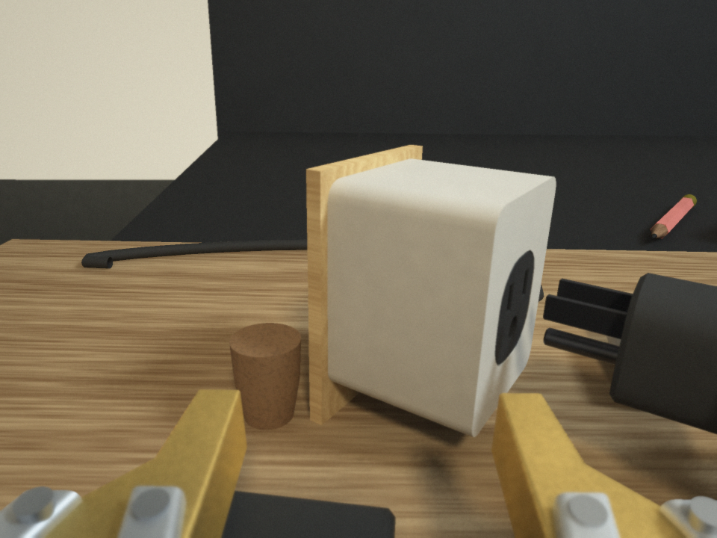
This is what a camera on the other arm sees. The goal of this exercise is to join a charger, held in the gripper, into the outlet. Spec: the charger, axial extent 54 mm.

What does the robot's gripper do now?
It's lined up and straight, so slide it straight in.

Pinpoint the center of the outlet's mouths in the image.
(515, 308)

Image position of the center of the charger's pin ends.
(548, 315)

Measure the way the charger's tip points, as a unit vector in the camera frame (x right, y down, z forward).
[-0.84, -0.21, 0.50]

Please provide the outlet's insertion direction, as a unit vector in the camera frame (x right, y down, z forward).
[-0.84, -0.21, 0.50]

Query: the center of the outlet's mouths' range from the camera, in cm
15.0 cm

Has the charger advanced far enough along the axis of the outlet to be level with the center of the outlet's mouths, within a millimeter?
no

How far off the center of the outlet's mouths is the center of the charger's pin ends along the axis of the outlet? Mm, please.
8.7 mm

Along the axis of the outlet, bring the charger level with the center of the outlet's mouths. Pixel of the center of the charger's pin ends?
(515, 307)

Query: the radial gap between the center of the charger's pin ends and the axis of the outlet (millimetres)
0.2 mm
